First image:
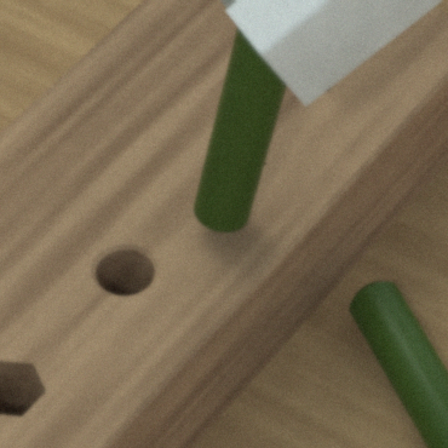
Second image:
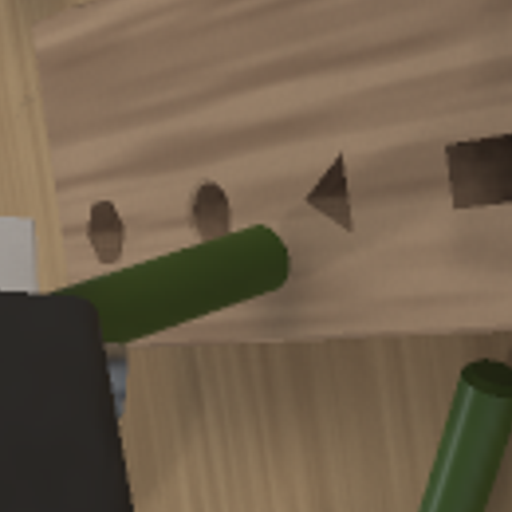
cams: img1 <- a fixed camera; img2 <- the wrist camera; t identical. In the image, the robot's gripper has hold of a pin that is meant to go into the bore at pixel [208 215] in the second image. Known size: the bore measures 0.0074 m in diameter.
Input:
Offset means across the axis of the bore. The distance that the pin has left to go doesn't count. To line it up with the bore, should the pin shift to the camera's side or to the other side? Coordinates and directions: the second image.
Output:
the other side
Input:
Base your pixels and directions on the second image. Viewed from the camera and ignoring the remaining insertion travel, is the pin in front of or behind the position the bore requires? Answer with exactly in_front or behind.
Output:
in_front
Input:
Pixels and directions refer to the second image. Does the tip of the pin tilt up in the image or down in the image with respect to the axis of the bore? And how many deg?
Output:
up, 8°
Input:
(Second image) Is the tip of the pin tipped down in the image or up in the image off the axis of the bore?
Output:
up
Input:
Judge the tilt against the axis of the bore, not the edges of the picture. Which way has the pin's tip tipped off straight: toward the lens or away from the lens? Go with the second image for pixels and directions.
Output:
Away from the lens, by 6°.
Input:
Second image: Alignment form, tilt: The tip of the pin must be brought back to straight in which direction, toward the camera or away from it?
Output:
The tip must be brought back 6° toward the camera.
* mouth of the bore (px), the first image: (124, 269)
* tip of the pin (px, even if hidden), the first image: (220, 215)
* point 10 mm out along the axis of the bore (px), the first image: (121, 217)
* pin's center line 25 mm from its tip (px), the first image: (258, 72)
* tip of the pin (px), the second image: (271, 255)
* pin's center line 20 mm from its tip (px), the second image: (128, 304)
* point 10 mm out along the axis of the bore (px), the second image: (133, 225)
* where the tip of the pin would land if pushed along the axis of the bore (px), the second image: (283, 253)
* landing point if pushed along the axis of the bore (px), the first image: (220, 224)
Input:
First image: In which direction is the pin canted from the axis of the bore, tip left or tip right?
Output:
left
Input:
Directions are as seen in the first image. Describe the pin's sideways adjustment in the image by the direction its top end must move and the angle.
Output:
Left, 10°
